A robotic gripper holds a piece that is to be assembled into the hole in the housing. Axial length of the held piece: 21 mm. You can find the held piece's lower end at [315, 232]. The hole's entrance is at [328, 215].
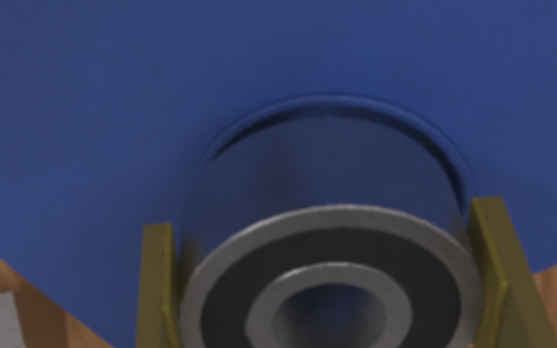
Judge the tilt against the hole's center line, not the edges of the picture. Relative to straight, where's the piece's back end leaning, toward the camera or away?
It's leaning toward the camera.
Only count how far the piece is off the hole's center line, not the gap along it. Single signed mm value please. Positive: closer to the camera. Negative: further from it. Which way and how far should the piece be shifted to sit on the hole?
-4.9
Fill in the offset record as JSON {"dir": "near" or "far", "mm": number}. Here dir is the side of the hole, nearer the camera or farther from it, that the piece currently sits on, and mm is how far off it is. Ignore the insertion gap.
{"dir": "near", "mm": 4.9}
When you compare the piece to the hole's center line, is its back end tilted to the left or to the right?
Right
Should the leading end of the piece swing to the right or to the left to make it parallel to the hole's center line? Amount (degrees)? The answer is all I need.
Right, 9°
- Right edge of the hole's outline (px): [461, 224]
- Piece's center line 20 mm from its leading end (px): [328, 319]
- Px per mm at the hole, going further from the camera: 4.3
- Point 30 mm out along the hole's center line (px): [319, 344]
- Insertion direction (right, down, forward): [0.17, -0.71, 0.68]
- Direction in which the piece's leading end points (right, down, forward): [0.02, -0.70, 0.71]
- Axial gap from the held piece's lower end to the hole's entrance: 9.9 mm
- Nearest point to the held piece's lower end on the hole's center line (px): [325, 254]
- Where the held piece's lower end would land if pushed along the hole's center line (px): [318, 193]
